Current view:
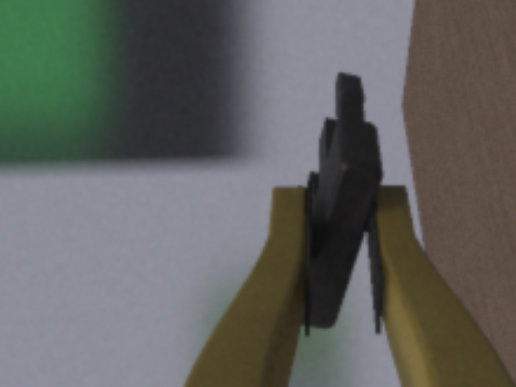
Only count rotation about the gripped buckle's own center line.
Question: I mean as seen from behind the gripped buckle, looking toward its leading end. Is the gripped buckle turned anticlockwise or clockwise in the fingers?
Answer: clockwise
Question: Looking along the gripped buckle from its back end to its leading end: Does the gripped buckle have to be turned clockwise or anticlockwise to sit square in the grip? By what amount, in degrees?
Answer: 14° anticlockwise
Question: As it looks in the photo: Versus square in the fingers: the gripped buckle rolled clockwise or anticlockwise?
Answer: clockwise
